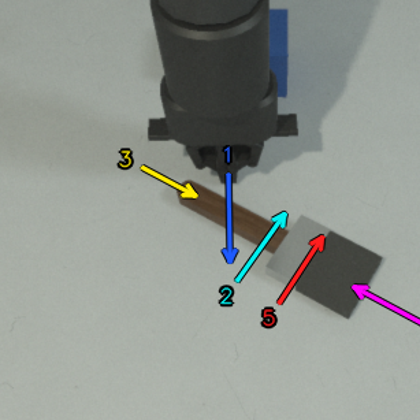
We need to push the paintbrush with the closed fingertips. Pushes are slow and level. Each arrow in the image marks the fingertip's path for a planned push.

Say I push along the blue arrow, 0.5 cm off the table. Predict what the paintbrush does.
It slides, and turns counterclockwise by about 40° (seen from above).
